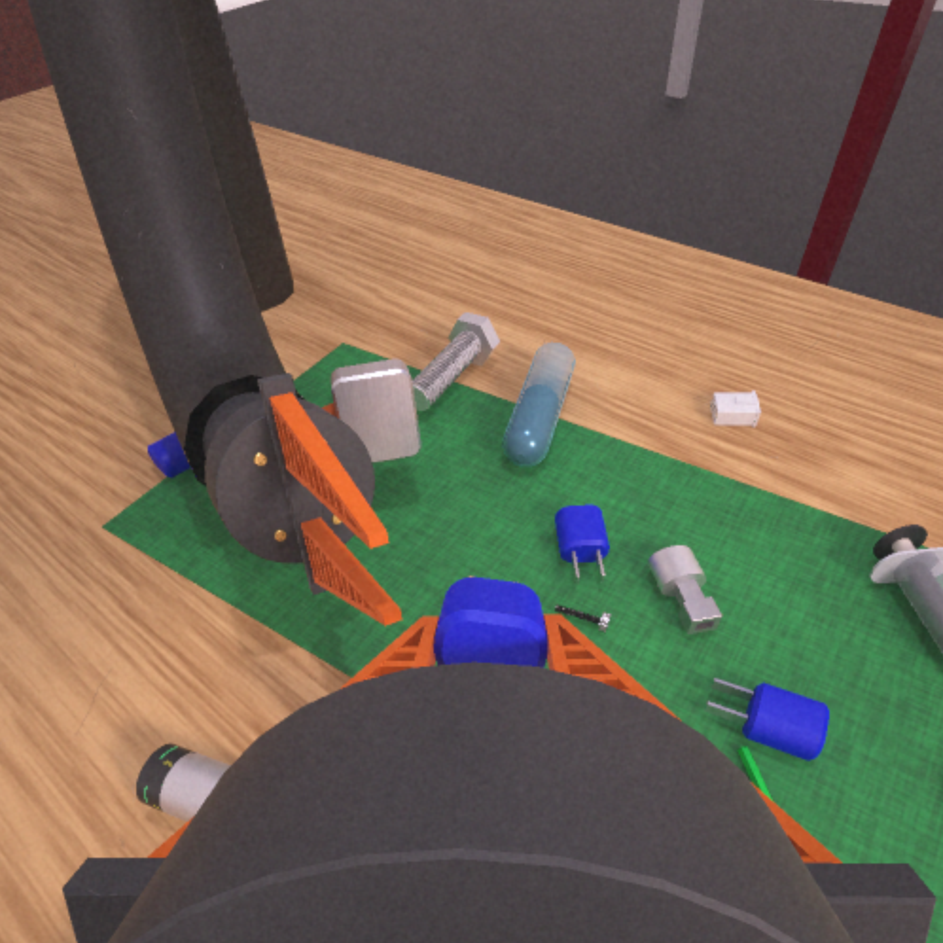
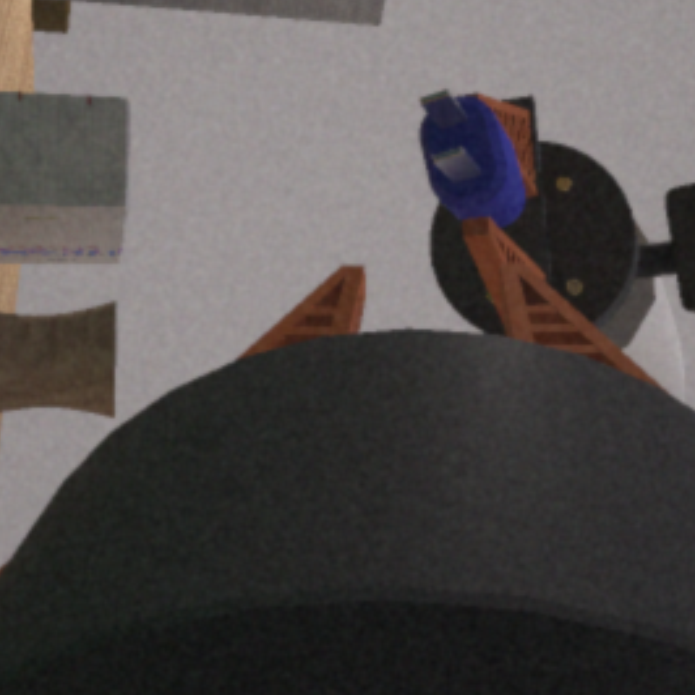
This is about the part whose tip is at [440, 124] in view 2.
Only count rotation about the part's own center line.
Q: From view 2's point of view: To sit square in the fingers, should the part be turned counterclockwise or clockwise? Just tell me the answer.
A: clockwise
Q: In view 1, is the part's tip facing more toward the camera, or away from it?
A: away
